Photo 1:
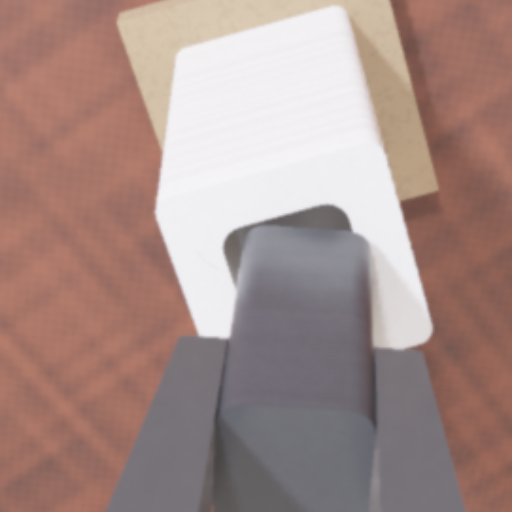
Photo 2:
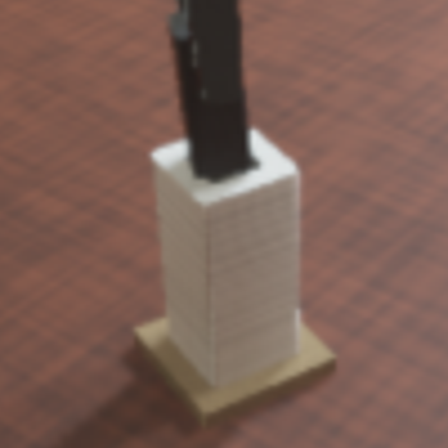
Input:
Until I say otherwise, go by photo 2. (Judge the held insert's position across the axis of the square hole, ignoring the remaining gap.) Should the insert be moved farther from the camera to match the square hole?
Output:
Yes
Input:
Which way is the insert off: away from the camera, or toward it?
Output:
toward
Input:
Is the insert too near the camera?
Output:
Yes
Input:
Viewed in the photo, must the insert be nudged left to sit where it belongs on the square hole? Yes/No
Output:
No
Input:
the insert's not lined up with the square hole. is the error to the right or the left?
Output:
to the left
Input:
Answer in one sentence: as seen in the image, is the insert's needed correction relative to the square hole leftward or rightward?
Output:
Its needed correction is rightward.
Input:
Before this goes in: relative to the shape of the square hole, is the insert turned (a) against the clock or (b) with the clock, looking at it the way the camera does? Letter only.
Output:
b
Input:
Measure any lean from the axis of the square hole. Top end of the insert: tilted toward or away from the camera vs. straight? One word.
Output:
away
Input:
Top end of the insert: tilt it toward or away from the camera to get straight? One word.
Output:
toward
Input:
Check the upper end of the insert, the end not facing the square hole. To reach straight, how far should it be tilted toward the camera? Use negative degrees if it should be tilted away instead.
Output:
4°
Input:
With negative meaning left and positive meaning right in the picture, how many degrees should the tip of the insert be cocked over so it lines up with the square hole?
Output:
-4°
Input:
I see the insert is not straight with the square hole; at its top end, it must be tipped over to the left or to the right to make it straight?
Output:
It must be tipped to the right.
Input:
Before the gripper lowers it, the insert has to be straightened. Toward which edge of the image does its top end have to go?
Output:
Right
